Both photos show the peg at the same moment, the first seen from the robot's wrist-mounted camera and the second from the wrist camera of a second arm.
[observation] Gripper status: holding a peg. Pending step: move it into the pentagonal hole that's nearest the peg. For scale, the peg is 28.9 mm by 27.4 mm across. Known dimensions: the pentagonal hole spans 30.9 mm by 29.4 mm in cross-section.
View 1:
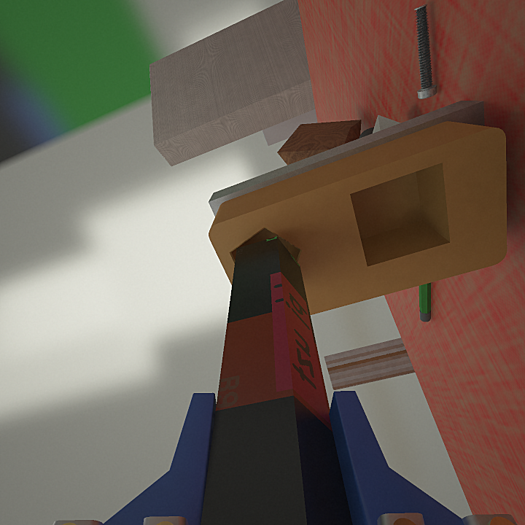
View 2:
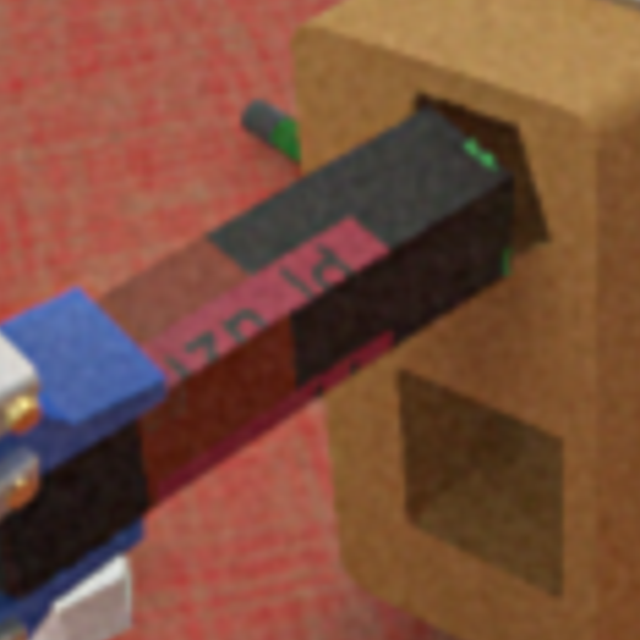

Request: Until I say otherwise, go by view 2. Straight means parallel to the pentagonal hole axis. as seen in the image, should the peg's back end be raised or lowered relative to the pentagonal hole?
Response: it should be lowered.
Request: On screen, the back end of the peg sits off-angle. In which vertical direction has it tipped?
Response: Up
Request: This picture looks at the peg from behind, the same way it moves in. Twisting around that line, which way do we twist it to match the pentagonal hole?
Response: Counterclockwise.
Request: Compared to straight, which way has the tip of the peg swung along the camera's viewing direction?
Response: Toward the camera
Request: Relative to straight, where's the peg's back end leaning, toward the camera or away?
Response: It's leaning away from the camera.
